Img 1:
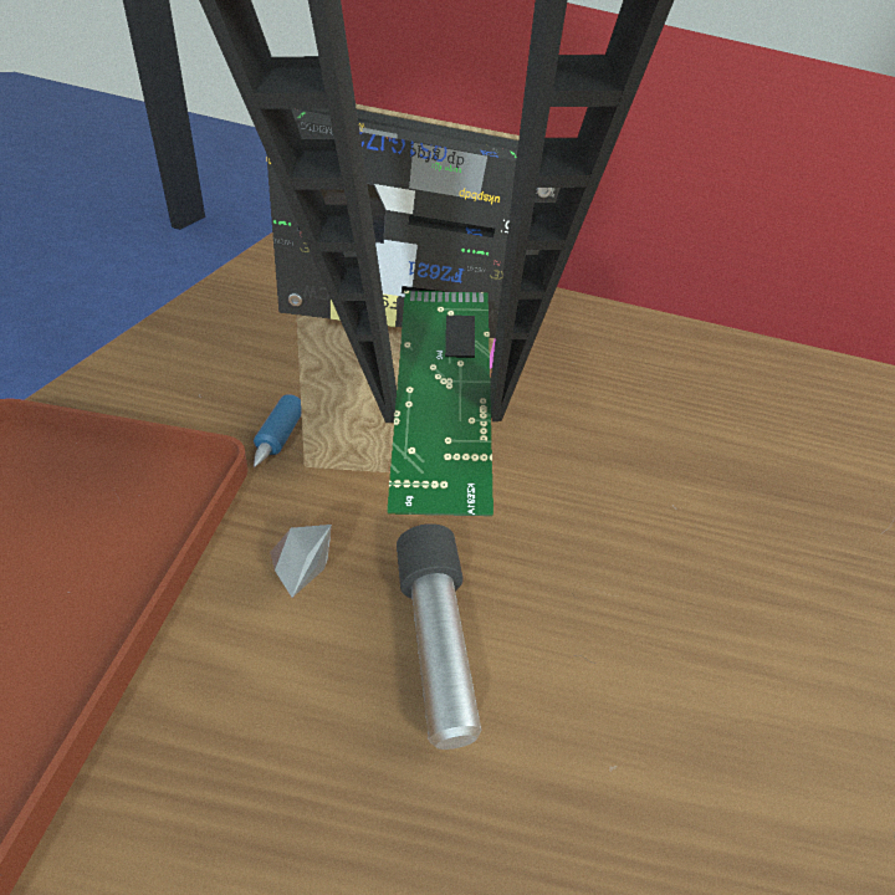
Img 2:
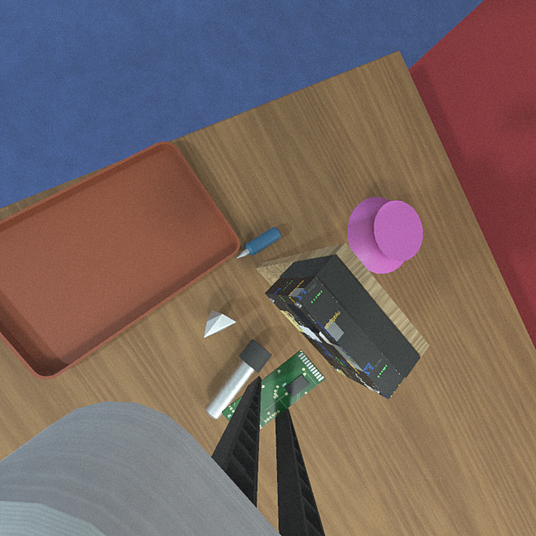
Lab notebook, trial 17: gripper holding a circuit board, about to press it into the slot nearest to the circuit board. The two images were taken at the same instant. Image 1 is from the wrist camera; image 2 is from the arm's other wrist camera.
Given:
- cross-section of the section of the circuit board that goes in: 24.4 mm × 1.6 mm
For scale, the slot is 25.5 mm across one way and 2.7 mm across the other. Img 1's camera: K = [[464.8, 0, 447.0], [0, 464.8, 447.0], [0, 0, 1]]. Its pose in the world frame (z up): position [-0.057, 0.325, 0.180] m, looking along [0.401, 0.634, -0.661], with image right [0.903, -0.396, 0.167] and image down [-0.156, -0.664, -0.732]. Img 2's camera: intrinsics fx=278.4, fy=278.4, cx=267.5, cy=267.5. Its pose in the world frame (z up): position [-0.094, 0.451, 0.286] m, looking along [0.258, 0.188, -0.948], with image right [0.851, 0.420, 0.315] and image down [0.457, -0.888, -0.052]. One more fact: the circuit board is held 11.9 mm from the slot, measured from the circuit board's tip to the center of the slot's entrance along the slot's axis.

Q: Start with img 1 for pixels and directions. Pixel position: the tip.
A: (446, 293)
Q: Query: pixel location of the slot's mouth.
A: (441, 294)
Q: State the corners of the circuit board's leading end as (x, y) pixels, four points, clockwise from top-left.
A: (404, 290), (487, 292), (487, 296), (405, 294)
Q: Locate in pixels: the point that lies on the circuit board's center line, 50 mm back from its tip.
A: (442, 444)
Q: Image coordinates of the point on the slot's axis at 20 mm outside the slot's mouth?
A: (445, 324)
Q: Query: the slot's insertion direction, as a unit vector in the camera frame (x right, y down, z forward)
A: [-0.07, -0.68, 0.73]
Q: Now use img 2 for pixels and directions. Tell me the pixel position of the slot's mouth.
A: (320, 348)
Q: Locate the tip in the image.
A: (313, 364)
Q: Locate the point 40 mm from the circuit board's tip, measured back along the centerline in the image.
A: (265, 400)
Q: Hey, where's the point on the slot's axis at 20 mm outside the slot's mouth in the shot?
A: (301, 371)
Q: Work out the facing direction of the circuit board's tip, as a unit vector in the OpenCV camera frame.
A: [0.77, -0.64, -0.09]
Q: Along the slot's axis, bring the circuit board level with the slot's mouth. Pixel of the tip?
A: (324, 350)
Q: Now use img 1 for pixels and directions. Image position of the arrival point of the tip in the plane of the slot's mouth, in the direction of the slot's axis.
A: (443, 276)
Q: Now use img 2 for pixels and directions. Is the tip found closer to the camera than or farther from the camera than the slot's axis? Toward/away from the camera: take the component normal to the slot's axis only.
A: Closer
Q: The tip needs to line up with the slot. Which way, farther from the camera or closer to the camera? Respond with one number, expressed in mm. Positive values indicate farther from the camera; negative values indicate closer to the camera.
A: +5.1
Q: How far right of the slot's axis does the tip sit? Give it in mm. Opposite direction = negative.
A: +2.9
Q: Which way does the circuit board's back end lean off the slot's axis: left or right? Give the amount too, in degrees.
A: Left, 11.7°
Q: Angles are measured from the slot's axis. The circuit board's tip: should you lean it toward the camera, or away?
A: away
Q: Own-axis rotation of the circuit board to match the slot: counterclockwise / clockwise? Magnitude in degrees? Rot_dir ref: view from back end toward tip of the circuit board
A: Clockwise, 9.7°
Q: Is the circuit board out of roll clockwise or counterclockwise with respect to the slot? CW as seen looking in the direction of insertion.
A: Counterclockwise
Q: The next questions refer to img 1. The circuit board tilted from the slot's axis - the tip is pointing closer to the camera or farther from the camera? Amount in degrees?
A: Closer, 20.0°
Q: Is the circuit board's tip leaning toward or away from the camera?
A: It's leaning toward the camera.
